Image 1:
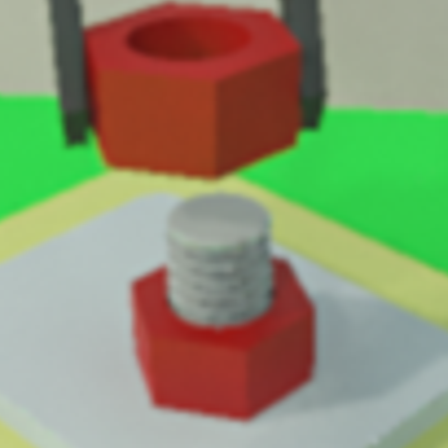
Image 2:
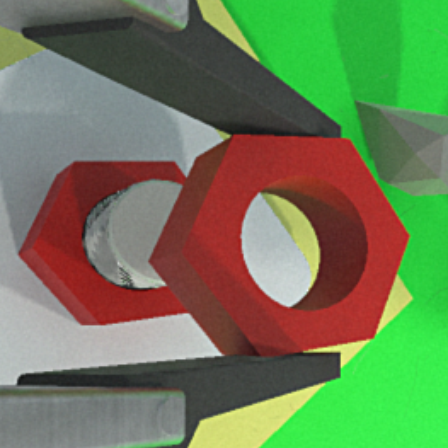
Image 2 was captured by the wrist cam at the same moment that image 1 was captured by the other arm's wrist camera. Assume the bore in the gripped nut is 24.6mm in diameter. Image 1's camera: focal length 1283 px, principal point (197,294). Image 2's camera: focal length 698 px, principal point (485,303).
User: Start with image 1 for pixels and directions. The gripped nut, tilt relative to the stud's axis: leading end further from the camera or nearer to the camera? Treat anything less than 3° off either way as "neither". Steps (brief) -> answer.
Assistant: Leading end at (191,134)
20 mm back along its center line: (188,39)
If it were straight, that would be at (187,40)
The difference has a component of 1.5 px further from the camera
At about 2.05 px/mm, that's 1.5 / 2.05 = 0.7 mm
Its tail end leans asin(0.7 / 20) = 2° that way, so its leading end points nearer to the camera
So: neither

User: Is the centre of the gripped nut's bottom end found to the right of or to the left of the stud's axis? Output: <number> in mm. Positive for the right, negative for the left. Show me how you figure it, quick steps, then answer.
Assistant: Leading end at (191,134), stud at (218,216)
Gap along the axis ≈ 25.8 mm
Pushed straight on, it lands at (195,244)
Its miss has a component of 23.9 px to the left
Scale that way ≈ 4.65 px/mm
Offset = 23.9 / 4.65 = 5.1 mm
So: -5.1

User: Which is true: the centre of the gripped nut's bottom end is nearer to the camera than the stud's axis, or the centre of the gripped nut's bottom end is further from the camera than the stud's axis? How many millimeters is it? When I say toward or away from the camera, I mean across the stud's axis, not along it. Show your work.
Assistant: Image 1: leading end at (191,134), stud at (218,216)
Image 2: leading end at (264,253), stud at (166,231)
Let g be the gap along the axis, d the offset away from image 1's camera, and s the offset to the right in image 1
s ≈ -5.1 mm
In image 1 it looks 16.4 mm out along the axis: 0.86 g + 0.51 d + 0.01 s = 16.4
In image 2 it looks 15.7 mm out along the axis: 0.32 g - 0.85 d + 0.41 s = 15.7
Solving: g = 25.8 mm, d = -11.2 mm
So: 11.2 mm nearer
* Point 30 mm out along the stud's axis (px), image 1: (215,90)
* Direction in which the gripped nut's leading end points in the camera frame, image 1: [0.03, 0.85, 0.53]
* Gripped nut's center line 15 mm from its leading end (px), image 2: (295,246)
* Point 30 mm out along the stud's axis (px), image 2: (218,216)
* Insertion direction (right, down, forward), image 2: [-0.67, 0.02, 0.75]
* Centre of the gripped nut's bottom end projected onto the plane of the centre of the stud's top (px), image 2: (216,261)
